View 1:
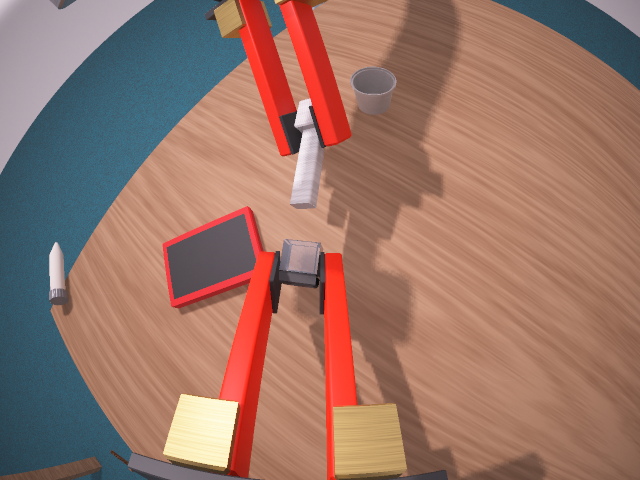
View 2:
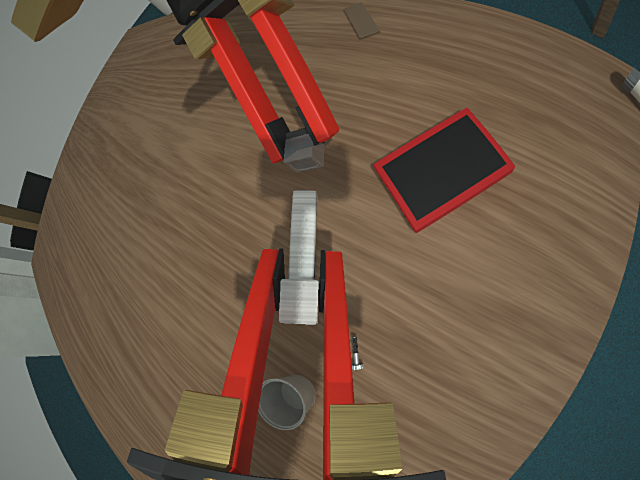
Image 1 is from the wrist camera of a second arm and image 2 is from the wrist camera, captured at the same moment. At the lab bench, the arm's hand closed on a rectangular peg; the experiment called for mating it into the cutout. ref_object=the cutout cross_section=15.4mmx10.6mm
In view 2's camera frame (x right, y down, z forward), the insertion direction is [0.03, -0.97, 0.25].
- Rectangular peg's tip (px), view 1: (302, 206)
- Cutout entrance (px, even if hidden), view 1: (304, 243)
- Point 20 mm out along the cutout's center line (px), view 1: (309, 210)
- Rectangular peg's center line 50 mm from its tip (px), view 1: (314, 134)
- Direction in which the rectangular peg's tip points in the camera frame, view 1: [-0.13, 0.97, -0.22]
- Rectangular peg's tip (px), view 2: (305, 193)
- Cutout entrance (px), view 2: (303, 164)
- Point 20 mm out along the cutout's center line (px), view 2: (302, 193)
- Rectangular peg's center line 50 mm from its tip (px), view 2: (301, 278)
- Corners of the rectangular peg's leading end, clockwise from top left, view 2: (292, 190), (316, 190), (317, 196), (294, 196)
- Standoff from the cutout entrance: 21.5 mm
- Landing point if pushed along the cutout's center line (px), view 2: (307, 162)
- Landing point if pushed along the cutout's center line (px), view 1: (297, 242)

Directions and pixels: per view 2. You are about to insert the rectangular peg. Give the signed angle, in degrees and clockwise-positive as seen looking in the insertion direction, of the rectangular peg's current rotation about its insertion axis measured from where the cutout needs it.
+24°

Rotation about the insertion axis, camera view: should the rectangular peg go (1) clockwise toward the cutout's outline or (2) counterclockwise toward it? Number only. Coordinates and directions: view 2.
2

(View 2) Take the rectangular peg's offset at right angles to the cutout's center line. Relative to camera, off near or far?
Near

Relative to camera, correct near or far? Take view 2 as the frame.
Far
